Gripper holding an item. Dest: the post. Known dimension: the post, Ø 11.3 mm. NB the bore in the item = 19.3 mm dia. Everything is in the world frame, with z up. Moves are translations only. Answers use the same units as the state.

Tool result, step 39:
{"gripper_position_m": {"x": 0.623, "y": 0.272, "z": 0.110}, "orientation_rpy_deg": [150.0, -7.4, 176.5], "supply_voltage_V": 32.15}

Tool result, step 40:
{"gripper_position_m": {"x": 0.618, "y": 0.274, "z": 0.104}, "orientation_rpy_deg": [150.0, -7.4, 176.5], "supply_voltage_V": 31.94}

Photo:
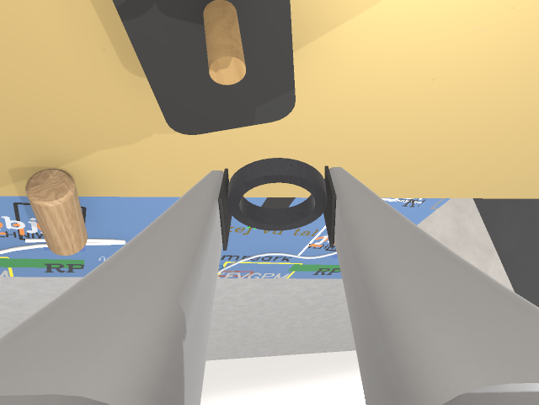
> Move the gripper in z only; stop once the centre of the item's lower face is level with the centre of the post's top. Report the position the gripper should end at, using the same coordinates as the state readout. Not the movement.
{"x": 0.618, "y": 0.274, "z": 0.061}
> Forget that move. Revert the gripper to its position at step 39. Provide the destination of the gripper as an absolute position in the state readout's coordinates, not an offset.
{"x": 0.623, "y": 0.272, "z": 0.110}
